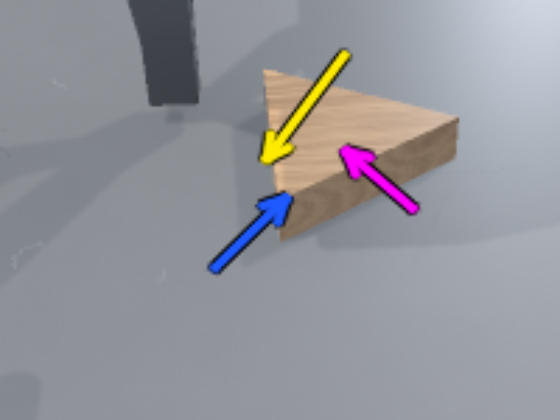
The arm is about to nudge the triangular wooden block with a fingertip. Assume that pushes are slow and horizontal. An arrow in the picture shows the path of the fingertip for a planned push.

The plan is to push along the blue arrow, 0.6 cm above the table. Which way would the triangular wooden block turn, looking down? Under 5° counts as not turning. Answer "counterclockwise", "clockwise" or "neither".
counterclockwise
